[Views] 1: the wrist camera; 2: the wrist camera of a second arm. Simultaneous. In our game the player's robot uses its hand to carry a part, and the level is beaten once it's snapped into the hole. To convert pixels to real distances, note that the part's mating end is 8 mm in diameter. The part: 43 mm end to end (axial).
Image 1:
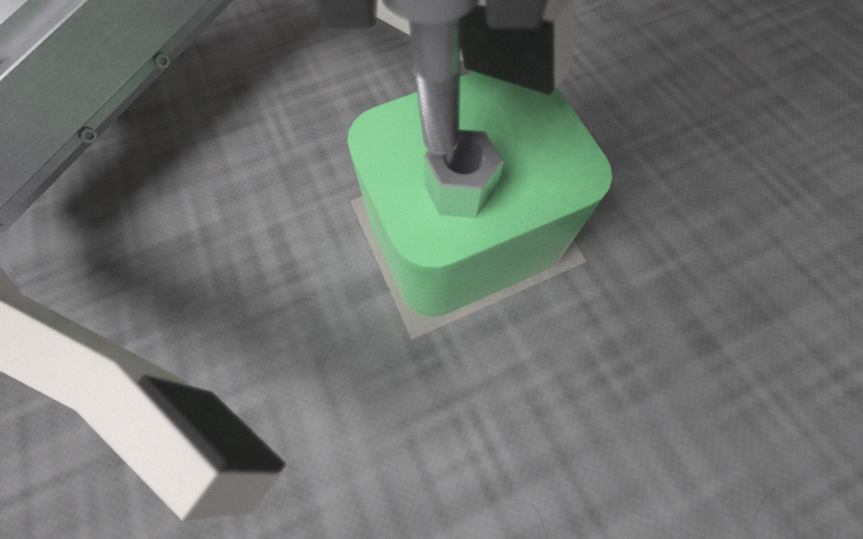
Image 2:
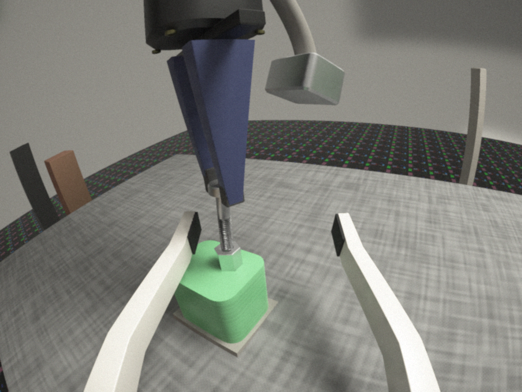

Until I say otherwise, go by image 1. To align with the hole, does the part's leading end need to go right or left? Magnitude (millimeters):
5.2 mm right

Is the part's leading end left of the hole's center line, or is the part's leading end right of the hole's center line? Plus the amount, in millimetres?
5.2 mm left

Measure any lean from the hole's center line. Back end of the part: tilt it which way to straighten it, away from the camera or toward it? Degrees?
Away from the camera, 3°

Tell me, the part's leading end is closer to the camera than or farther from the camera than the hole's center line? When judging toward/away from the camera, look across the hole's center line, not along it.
farther

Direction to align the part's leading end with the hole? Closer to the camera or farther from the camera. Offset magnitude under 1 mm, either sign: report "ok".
closer

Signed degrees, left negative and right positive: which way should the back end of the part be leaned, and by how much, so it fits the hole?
+3°
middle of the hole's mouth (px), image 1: [463, 156]
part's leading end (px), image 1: [441, 139]
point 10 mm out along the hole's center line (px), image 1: [467, 127]
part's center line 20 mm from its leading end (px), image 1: [437, 72]
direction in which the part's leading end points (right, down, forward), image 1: [0.05, 0.31, 0.95]
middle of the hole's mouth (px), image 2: [226, 247]
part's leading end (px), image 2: [227, 247]
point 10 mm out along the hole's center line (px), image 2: [224, 234]
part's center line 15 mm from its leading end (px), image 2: [225, 226]
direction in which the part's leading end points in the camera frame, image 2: [0.01, 0.91, 0.41]
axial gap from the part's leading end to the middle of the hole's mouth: 4.0 mm
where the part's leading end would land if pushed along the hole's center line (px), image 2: [227, 252]
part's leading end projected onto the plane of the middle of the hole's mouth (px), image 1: [440, 150]

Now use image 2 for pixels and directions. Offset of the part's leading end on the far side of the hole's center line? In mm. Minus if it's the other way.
-5.4

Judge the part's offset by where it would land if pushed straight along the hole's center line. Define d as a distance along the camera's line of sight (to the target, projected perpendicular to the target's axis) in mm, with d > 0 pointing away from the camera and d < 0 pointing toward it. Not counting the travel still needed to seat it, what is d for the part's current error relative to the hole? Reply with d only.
-5.4
